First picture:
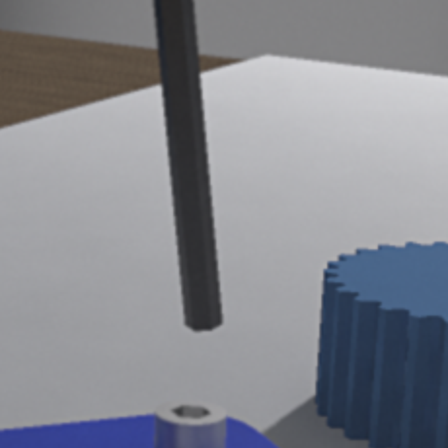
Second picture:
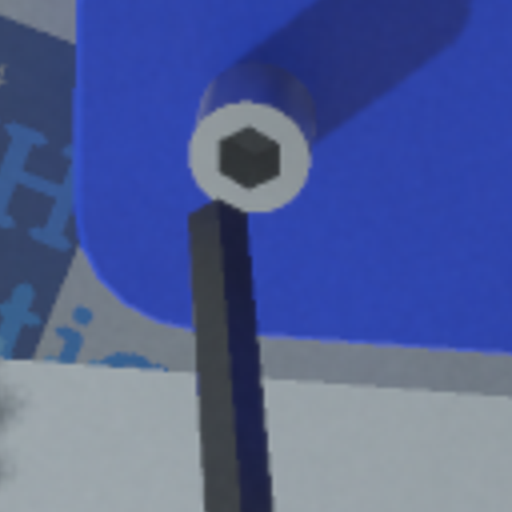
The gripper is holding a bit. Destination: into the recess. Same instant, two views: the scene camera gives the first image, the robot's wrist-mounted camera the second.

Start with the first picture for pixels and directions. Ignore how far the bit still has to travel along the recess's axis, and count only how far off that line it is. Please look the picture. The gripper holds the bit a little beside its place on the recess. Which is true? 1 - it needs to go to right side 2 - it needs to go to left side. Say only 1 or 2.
2

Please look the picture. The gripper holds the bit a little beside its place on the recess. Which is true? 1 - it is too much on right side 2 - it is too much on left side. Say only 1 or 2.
1

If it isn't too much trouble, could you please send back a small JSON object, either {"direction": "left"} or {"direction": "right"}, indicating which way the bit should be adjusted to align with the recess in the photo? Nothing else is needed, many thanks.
{"direction": "left"}

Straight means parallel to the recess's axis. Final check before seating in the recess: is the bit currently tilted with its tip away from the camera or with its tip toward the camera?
It is tilted with its tip 3° away from the camera.

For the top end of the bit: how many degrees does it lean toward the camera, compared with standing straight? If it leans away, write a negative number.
+3°

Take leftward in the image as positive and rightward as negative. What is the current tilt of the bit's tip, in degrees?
-8°

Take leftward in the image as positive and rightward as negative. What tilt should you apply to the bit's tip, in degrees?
8°
